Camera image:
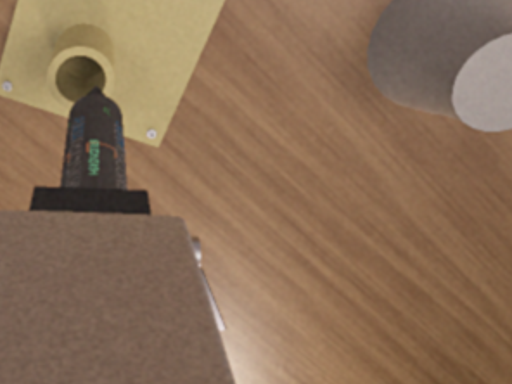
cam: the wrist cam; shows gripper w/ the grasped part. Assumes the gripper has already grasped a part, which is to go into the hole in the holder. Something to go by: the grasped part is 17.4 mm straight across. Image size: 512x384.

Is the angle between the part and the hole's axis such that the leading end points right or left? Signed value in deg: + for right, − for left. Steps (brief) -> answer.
Leading end at (96, 87)
50 mm back along its center line: (94, 152)
If it were straight, that would be at (91, 151)
The difference has a component of 3.6 px right
At about 3.51 px/mm, that's 3.6 / 3.51 = 1.0 mm
Its back end leans asin(1.0 / 50) = 1° that way, so its leading end points left
Answer: -1
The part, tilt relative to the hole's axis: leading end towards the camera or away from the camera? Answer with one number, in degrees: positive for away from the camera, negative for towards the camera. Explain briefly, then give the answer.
If it were straight, the part would be seen about 21° from end-on
It's seen about 21° from end-on
Its back end leans 21 - 21 = 0°
Answer: 0
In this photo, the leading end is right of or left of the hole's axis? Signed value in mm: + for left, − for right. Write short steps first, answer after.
Leading end at (96, 87), hole at (80, 79)
Gap along the axis ≈ 6.9 mm
Pushed straight in, it lands at (96, 81)
Its miss has a component of 16.2 px right
Scale that way ≈ 2.73 px/mm
Offset = 16.2 / 2.73 = 5.9 mm
Answer: -5.9
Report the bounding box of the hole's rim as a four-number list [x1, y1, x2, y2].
[55, 55, 106, 103]
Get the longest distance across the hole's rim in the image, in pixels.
51 px
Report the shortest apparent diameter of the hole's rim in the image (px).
48 px
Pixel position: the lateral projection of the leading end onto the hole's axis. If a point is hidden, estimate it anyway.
(79, 86)
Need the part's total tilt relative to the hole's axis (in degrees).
1°
